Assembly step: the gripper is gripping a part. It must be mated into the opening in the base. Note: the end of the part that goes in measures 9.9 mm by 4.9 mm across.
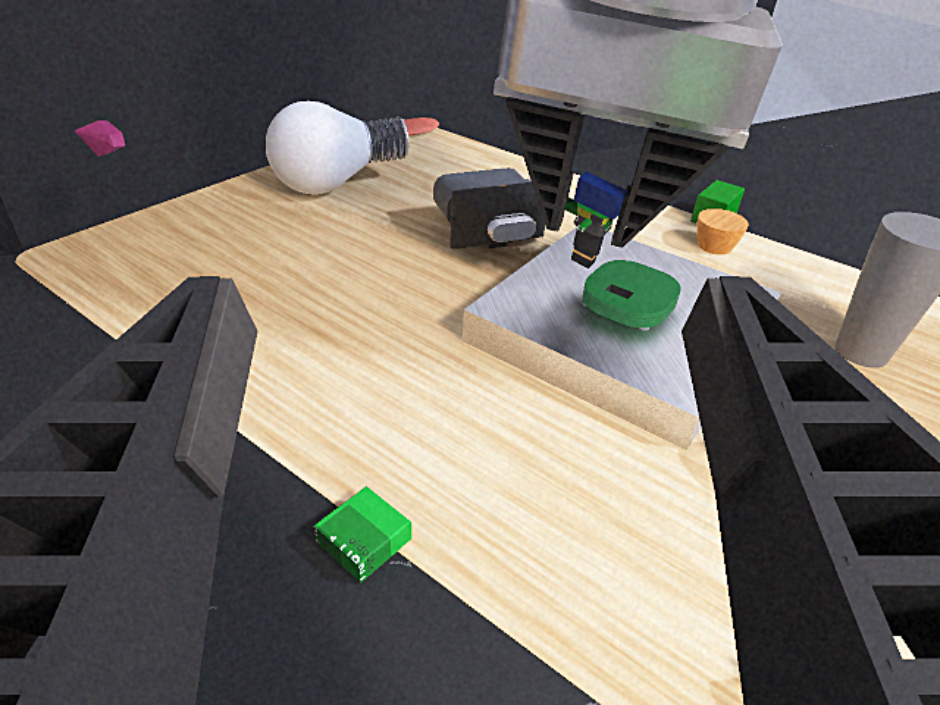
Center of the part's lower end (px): [582, 262]
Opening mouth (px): [619, 291]
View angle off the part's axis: 49.8°
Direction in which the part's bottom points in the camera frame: [-0.07, 0.64, 0.76]
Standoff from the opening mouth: 2.1 mm
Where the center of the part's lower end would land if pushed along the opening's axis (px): [581, 265]

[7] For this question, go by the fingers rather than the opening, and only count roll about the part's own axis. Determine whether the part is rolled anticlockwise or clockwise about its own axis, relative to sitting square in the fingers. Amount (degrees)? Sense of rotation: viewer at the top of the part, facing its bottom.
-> Unclear from this view: probably between 34.0° clockwise and 4.0° clockwise. A closer look or another angle would help.

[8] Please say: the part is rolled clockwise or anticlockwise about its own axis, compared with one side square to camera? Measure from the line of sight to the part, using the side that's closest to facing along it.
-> Clockwise

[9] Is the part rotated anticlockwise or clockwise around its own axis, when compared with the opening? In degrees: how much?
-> Can't tell exactly from this view: somewhere between 22.0° clockwise and 8.0° anticlockwise. I'd look again from closer, or from another side.

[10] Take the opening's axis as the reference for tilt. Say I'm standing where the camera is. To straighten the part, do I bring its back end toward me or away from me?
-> Away

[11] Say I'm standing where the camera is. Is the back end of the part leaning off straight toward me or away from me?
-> Toward

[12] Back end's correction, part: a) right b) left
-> b

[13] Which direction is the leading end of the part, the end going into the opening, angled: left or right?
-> left

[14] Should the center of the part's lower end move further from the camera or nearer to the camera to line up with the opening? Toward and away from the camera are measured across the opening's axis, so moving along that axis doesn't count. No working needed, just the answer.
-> Nearer
